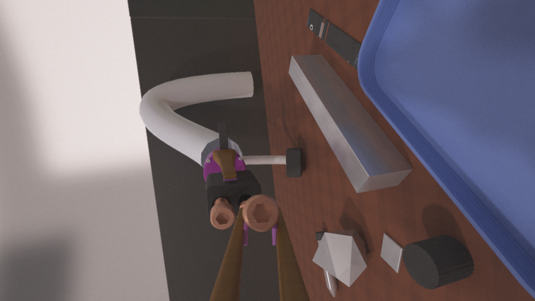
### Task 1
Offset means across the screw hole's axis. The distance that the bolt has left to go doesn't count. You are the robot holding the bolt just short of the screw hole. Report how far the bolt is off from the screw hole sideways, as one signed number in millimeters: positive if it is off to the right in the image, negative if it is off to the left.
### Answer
-1.8 mm
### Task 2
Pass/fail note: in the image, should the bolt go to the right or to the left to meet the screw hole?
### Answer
To the right
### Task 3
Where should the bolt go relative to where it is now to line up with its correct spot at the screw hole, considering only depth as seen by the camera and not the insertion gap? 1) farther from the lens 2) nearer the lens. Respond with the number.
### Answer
1
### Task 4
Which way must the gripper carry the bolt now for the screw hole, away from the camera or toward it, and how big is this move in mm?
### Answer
Away from the camera, 3.8 mm.
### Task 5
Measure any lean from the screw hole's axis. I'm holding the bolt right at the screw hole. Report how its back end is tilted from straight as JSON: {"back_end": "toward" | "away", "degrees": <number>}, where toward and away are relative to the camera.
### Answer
{"back_end": "toward", "degrees": 19}
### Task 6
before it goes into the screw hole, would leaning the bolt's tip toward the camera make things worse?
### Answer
no
